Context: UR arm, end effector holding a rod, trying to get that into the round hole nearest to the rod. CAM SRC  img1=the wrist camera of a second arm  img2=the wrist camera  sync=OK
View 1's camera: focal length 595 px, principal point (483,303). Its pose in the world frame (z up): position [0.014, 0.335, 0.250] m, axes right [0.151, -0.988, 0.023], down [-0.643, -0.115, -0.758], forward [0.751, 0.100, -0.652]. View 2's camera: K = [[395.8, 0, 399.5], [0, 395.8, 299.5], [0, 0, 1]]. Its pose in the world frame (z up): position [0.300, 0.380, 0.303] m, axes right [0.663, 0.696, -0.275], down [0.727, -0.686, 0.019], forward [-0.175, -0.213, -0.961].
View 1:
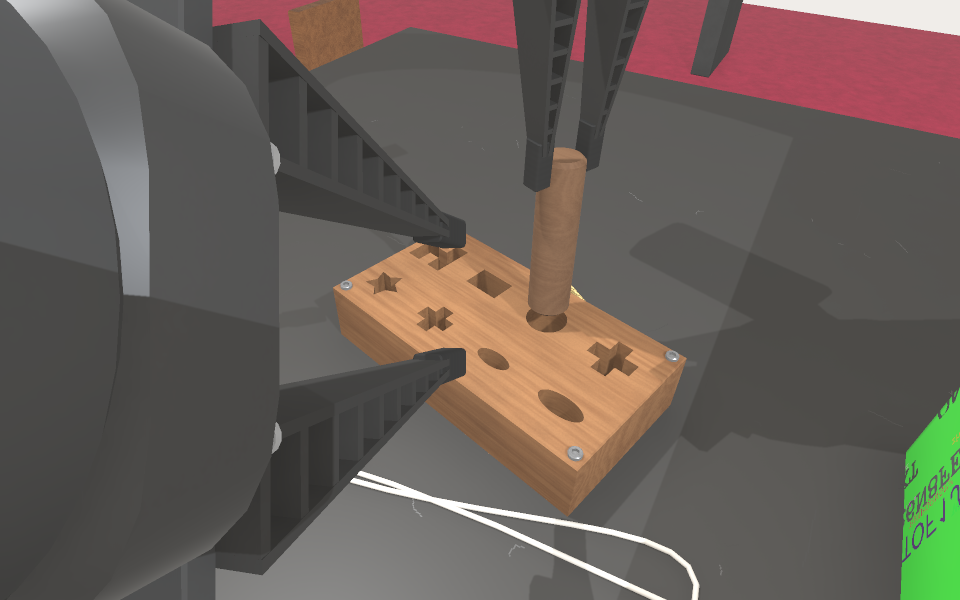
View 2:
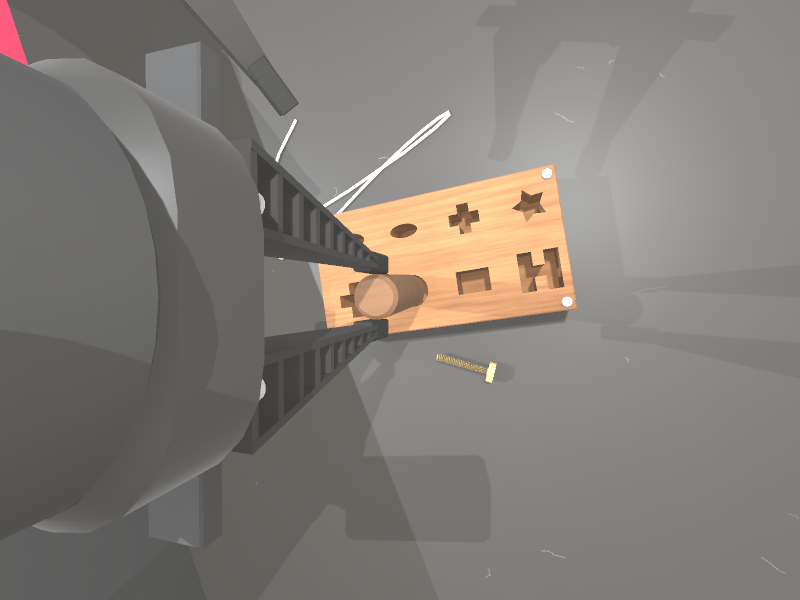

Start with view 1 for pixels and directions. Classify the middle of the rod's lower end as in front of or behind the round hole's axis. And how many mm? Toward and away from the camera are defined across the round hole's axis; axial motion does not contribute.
0 mm
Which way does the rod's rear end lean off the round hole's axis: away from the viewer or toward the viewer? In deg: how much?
4° away
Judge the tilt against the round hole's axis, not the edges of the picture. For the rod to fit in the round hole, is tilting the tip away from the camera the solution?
Yes
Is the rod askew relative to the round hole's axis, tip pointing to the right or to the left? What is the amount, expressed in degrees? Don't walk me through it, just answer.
1° right
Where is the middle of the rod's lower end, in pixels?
(547,305)
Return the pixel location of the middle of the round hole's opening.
(546,318)
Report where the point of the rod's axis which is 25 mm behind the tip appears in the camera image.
(552,265)
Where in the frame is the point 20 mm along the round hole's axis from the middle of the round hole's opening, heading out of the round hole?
(550,289)
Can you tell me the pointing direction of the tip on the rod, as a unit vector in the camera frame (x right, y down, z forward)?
[-0.02, 0.80, 0.60]
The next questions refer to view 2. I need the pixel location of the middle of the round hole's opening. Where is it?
(412,290)
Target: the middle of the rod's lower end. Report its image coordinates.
(409,290)
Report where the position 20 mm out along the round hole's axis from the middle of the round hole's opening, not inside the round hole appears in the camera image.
(404,290)
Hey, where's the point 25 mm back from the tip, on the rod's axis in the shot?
(401,292)
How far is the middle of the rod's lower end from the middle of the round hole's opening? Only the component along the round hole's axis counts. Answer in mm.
9 mm
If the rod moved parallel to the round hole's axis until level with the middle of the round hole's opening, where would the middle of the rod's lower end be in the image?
(412,290)
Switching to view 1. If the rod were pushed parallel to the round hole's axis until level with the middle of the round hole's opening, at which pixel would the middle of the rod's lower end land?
(546,318)
